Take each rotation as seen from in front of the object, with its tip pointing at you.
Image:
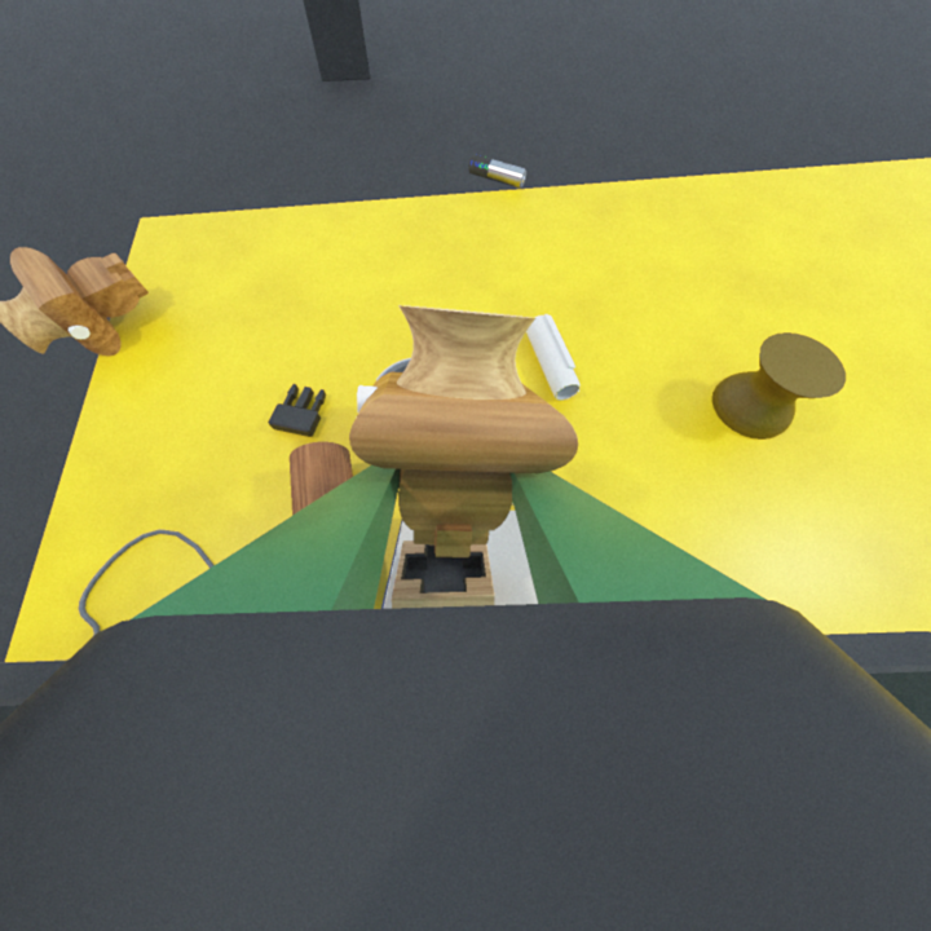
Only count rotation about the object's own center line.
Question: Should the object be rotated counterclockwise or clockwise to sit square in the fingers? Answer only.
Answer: counterclockwise

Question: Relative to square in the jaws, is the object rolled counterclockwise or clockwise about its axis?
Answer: clockwise
